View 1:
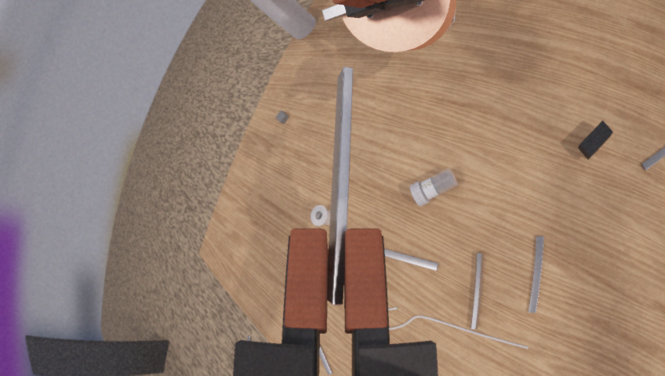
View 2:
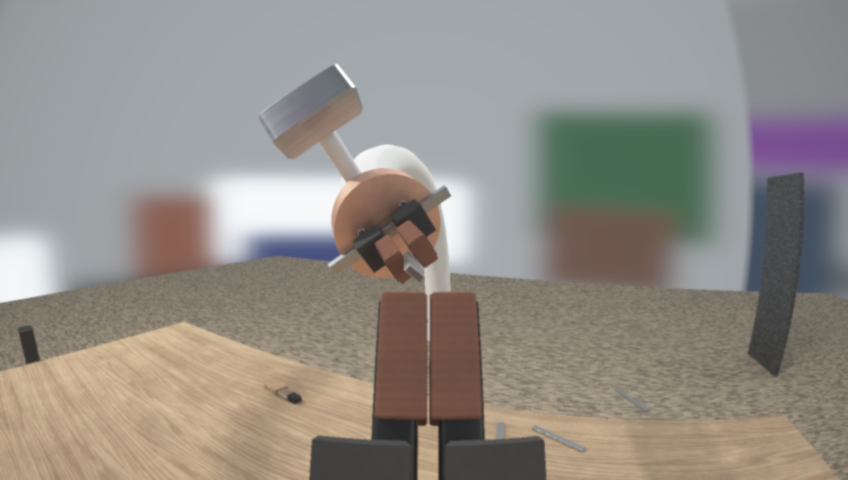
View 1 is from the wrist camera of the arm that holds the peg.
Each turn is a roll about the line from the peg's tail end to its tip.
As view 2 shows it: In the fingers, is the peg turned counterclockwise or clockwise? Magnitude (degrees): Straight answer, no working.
16° counterclockwise
